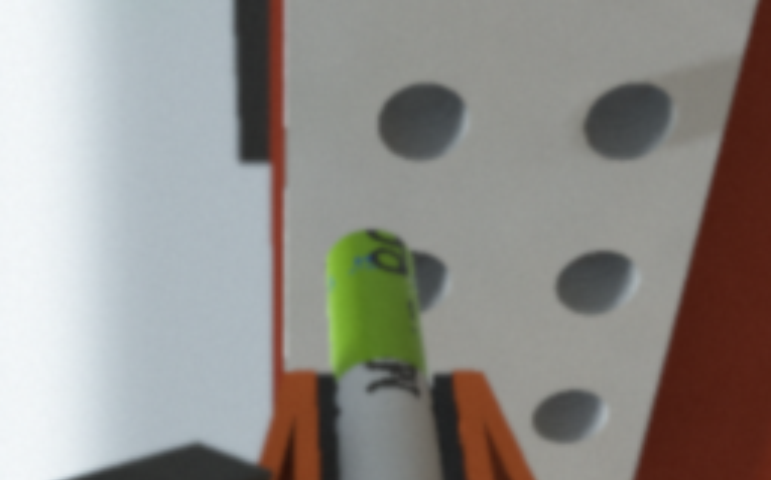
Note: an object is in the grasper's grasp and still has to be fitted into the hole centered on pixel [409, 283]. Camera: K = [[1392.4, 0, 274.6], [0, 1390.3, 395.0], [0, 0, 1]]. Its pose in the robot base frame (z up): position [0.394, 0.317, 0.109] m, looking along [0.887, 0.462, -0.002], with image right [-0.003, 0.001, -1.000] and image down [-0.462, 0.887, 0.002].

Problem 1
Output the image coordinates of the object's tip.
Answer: [368, 262]

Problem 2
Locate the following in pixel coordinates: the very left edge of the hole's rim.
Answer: [368, 288]

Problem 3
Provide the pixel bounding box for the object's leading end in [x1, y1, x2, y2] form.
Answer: [327, 228, 410, 294]

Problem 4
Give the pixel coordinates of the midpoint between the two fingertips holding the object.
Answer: [381, 401]

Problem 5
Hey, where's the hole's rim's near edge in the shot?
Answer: [406, 251]

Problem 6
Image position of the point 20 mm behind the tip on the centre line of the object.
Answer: [379, 373]

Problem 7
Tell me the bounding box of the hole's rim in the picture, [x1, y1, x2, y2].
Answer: [368, 251, 450, 315]

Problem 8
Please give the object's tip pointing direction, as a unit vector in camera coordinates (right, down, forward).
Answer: [-0.01, -0.68, 0.73]

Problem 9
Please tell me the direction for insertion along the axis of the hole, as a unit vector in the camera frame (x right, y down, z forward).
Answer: [0.00, -0.69, 0.72]

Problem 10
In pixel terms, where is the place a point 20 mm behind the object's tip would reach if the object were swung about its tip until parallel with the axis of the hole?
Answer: [378, 374]

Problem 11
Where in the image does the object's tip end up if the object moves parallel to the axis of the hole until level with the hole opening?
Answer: [362, 192]

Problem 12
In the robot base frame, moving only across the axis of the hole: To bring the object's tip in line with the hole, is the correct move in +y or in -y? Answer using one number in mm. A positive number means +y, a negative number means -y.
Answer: 14.6

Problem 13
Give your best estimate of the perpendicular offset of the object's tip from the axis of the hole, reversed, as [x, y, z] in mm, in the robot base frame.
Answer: [4.2, 14.6, -7.0]

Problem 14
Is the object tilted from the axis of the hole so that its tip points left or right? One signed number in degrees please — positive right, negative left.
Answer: -1

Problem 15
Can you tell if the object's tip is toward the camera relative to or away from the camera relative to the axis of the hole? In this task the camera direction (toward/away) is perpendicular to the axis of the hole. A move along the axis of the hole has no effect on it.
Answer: Toward

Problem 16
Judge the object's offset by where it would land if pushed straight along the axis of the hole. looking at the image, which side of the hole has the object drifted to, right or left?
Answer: left

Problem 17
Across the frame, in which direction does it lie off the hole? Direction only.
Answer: left

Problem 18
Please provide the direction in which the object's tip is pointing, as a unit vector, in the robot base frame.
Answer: [0.96, -0.27, 0.01]
